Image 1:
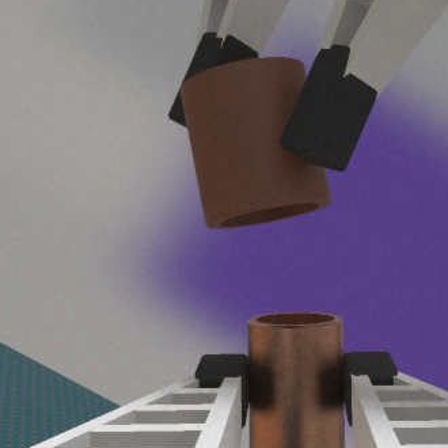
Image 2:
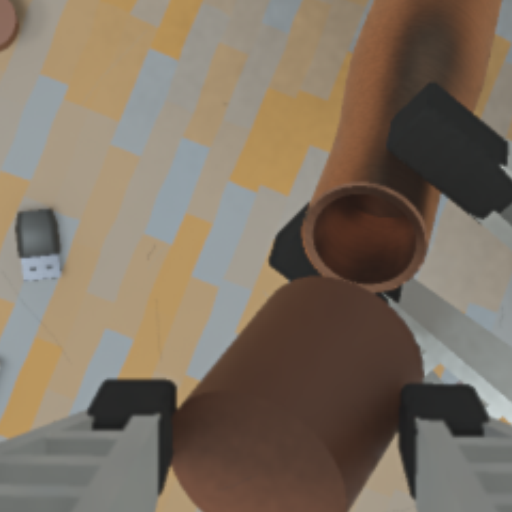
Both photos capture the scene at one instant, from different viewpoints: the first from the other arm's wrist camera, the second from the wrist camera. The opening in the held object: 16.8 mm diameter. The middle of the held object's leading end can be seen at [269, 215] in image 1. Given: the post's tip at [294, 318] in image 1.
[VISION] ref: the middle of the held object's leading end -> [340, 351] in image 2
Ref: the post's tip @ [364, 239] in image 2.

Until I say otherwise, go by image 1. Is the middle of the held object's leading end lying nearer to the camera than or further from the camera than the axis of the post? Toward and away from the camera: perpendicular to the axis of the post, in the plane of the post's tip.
nearer

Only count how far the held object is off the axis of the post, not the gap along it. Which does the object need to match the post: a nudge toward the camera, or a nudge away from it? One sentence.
It needs a nudge away from the camera.

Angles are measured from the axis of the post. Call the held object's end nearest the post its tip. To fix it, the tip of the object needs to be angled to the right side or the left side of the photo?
It needs to be angled to the left side.

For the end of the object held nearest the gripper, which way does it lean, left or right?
left

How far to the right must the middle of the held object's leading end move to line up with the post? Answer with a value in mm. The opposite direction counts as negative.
4

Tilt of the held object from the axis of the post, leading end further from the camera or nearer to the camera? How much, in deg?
nearer, 9.2°

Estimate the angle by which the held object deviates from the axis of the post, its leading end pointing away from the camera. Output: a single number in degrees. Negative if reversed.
-9.2
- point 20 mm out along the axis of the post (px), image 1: [292, 200]
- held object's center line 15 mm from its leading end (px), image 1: [251, 127]
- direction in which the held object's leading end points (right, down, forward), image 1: [0.19, 0.98, -0.09]
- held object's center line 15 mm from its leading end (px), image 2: [286, 427]
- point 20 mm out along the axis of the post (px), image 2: [336, 326]
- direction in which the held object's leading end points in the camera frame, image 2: [0.44, -0.49, 0.75]
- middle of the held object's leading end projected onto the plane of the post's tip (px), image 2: [364, 274]
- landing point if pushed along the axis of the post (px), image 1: [271, 322]
